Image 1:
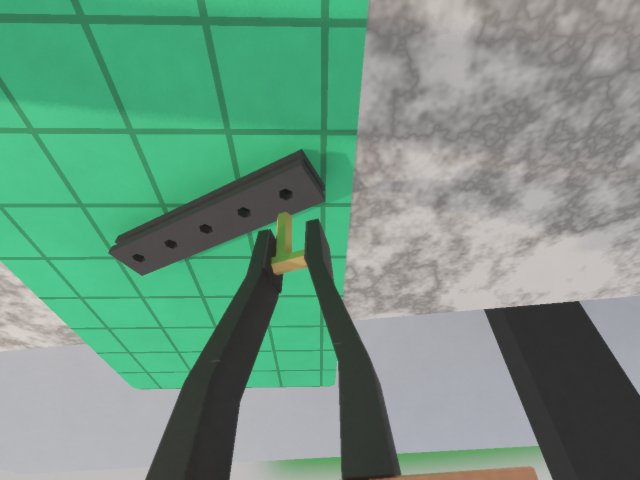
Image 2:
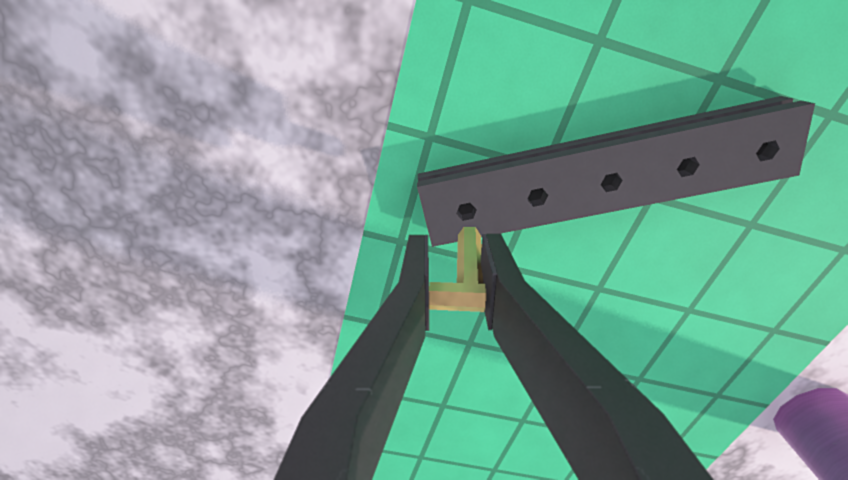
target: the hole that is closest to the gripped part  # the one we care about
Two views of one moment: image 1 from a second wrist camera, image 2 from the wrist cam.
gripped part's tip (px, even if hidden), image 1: (284, 217)
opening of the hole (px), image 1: (285, 194)
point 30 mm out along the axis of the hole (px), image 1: (282, 230)
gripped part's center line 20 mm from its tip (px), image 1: (283, 241)
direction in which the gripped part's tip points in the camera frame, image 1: [-0.08, -0.63, 0.77]
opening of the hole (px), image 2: (466, 211)
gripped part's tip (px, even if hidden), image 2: (469, 234)
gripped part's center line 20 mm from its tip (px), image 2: (469, 266)
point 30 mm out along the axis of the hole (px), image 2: (474, 247)
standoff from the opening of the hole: 20.2 mm
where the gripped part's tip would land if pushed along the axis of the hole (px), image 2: (464, 212)
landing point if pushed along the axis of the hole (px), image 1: (287, 194)
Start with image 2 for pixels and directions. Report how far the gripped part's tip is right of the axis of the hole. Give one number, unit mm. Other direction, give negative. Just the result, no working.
-0.8
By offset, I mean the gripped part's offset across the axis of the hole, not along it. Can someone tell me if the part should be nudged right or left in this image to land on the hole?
It should be nudged right.
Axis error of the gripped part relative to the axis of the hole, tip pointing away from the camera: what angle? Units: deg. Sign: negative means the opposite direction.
-3.6
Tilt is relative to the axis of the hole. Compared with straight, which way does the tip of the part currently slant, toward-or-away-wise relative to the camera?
Toward the camera
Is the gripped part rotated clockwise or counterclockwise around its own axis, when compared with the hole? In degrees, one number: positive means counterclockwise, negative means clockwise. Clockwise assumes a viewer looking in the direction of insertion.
-11.9
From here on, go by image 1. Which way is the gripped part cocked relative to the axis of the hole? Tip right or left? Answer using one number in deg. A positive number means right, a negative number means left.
-2.4
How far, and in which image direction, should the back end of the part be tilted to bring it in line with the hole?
2.4° to the left
